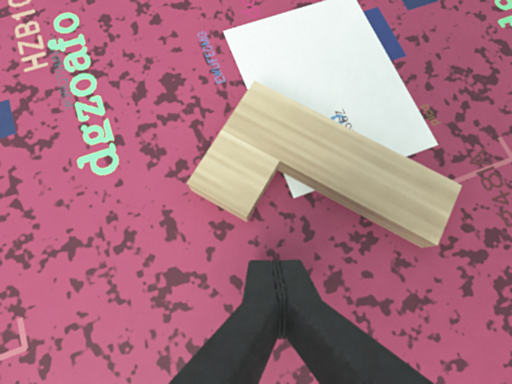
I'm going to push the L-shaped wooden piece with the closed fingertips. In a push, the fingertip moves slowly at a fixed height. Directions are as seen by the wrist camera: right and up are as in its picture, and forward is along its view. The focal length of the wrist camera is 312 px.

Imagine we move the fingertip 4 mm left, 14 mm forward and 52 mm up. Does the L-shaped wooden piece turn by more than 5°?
Yes
